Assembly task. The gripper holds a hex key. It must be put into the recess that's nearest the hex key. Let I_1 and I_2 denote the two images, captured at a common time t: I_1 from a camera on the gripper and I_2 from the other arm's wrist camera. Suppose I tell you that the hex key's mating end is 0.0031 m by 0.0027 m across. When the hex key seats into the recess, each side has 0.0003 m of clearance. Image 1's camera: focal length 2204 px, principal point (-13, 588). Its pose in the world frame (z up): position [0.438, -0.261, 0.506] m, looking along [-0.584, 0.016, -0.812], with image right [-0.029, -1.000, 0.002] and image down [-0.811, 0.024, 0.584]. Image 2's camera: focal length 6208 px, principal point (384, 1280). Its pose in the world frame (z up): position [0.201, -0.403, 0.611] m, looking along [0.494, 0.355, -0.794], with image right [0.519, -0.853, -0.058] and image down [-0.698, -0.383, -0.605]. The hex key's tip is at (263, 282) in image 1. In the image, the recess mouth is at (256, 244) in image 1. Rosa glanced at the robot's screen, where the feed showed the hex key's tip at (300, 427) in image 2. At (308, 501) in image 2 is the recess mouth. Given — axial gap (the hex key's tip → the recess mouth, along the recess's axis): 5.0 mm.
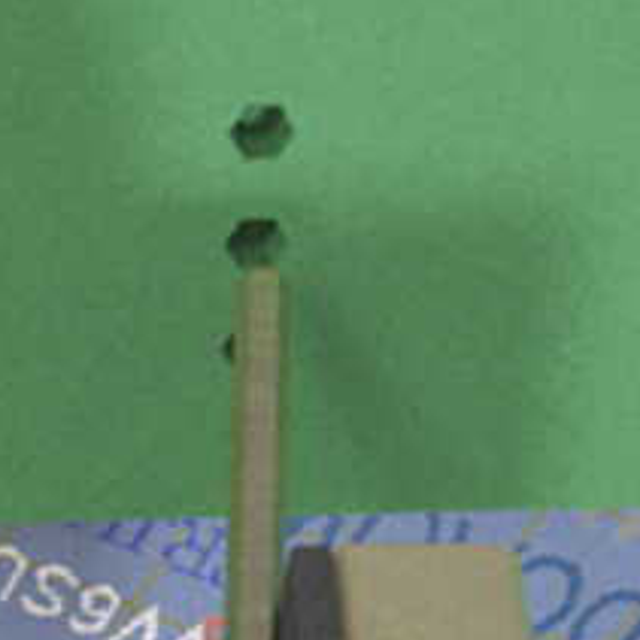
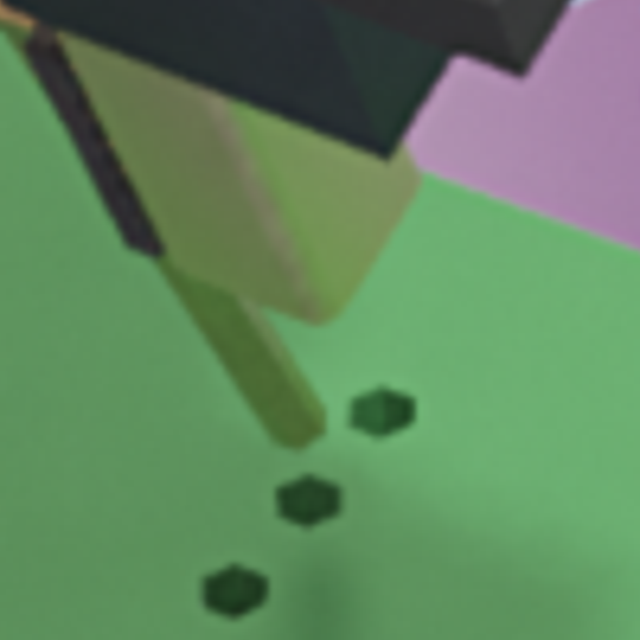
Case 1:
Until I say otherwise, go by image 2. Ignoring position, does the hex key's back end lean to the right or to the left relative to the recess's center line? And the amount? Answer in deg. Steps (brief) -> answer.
Tip at (300, 427)
10 mm back along its center line: (232, 322)
If it were straight, that would be at (285, 278)
The difference has a component of 57.3 px to the left
At about 20.9 px/mm, that's 57.3 / 20.9 = 2.7 mm
Its back end leans asin(2.7 / 10) = 16° that way, so its tip points to the right
Final answer: Left, 16°
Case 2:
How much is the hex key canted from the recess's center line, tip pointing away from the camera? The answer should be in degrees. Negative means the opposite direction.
12
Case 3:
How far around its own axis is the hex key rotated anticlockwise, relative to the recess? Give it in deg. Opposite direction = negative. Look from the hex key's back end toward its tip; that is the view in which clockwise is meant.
-2
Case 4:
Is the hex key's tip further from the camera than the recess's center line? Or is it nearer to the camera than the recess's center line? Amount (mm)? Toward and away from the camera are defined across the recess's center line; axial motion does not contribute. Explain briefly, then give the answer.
Image 2: tip at (300, 427), recess at (308, 501)
Image 1: tip at (263, 282), recess at (256, 244)
Let g be the gap along the axis, d the offset away from image 2's camera, and s the offset to the right in image 2
s ≈ 0.0 mm
In image 2 it looks 3.6 mm out along the axis: 0.7 g + 0.71 d = 3.6
In image 1 it looks 2.2 mm out along the axis: 0.46 g - 0.82 d - 0.34 s = 2.2
Solving: g = 5.0 mm, d = 0.1 mm
Final answer: Further, 0.1 mm
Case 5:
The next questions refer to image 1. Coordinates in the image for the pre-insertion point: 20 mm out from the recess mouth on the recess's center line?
(296, 422)
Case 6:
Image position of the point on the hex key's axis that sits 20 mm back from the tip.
(255, 568)
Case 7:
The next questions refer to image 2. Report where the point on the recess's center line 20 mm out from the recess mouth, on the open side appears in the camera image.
(279, 202)
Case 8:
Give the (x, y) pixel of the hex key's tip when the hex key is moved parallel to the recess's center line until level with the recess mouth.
(307, 498)
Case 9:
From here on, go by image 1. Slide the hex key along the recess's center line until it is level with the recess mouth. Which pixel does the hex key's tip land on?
(254, 242)
